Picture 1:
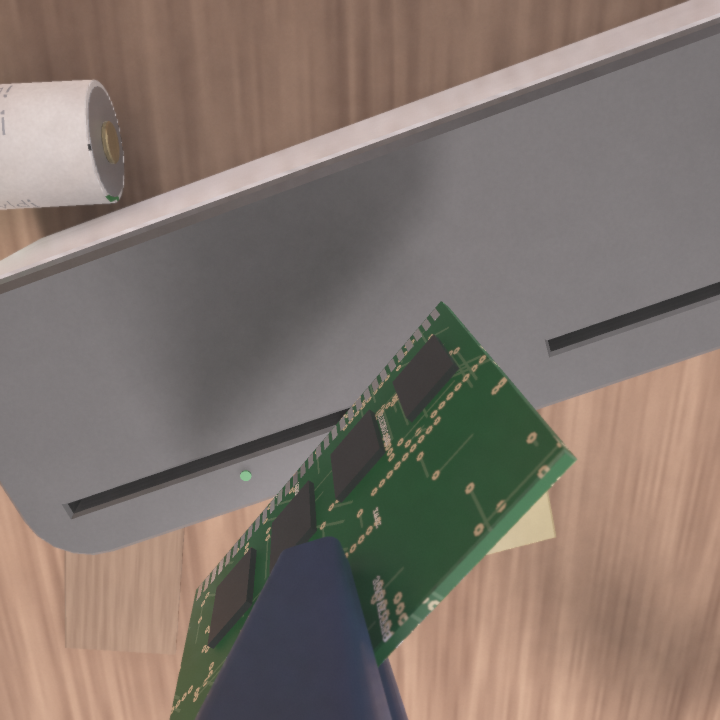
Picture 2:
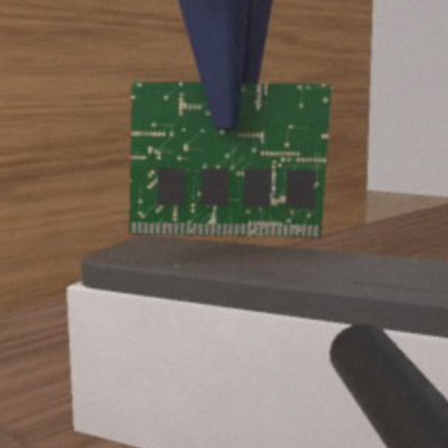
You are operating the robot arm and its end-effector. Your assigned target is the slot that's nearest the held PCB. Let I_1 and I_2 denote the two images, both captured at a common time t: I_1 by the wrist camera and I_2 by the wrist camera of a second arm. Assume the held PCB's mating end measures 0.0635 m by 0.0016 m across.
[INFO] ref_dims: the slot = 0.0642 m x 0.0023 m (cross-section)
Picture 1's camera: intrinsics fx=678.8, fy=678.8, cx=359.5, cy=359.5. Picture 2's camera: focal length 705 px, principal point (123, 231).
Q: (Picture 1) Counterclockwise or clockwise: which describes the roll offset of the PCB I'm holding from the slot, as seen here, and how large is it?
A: Counterclockwise, 32°.

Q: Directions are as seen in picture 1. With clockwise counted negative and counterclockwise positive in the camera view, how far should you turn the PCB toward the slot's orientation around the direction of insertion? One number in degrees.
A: -32°

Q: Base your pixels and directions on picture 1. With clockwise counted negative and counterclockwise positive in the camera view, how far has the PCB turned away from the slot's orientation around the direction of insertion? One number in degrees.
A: +32°

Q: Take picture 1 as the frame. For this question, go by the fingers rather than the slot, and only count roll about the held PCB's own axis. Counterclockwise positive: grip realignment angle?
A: -32°

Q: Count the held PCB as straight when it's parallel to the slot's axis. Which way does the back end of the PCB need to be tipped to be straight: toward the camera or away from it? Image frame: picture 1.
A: The back end needs to be tipped away from the camera.

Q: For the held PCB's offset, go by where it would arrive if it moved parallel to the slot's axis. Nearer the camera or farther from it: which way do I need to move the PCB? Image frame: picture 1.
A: Farther from it.

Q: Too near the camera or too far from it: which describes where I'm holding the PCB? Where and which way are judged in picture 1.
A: Too near the camera.

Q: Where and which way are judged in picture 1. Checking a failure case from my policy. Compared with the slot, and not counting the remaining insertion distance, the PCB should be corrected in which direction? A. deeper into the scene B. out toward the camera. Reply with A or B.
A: A

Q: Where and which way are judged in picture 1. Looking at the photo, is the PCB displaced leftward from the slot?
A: No

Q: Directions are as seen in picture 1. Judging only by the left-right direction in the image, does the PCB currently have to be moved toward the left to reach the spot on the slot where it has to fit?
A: Yes

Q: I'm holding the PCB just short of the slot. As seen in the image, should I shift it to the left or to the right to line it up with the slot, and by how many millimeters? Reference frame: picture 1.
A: To the left, 13.2 mm
